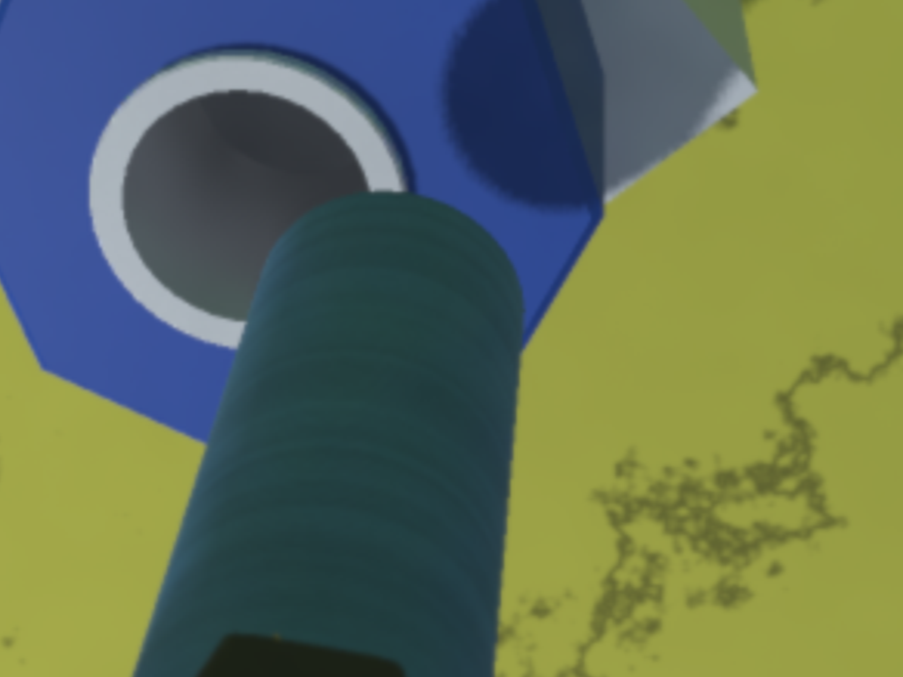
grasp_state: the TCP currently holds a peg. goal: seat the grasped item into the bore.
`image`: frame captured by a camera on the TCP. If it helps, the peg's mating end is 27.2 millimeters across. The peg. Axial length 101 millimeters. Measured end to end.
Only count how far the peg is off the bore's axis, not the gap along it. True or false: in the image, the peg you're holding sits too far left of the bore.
False
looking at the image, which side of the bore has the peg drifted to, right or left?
right
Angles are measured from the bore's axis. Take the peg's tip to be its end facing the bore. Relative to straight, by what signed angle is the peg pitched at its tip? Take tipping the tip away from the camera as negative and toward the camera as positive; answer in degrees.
+3.1°
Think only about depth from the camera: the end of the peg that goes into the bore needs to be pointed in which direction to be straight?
Away from the camera
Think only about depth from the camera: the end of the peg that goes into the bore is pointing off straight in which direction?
Toward the camera
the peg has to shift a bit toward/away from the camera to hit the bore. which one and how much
away, 7 mm
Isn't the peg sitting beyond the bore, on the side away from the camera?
No
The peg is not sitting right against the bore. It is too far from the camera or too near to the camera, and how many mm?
Too near to the camera, by 7 mm.
